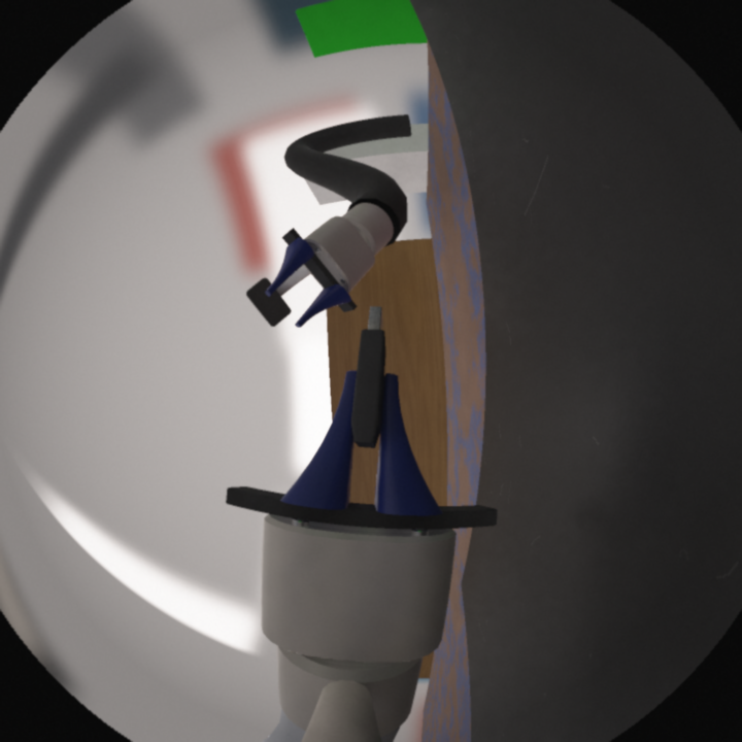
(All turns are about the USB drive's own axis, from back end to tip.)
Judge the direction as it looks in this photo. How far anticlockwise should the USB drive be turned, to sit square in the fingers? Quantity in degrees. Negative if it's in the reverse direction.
-6
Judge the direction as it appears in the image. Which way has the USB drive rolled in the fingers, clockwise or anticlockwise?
Anticlockwise
